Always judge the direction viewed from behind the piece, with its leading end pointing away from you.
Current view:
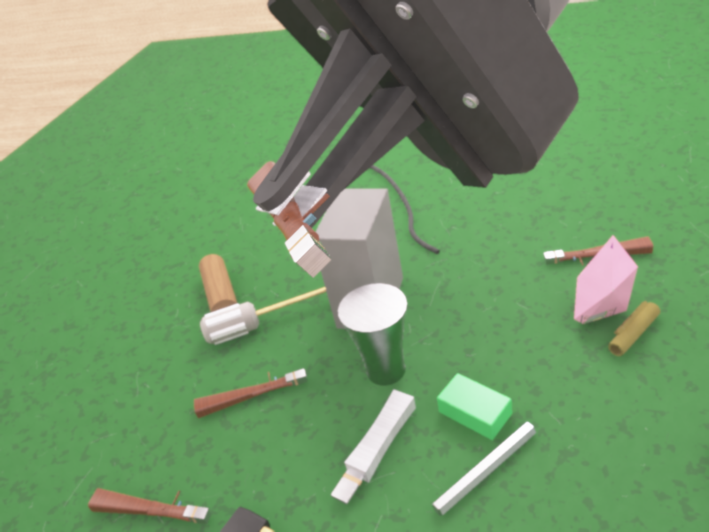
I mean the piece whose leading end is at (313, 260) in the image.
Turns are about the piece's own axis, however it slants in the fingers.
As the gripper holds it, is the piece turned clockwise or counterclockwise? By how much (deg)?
0.1° counterclockwise
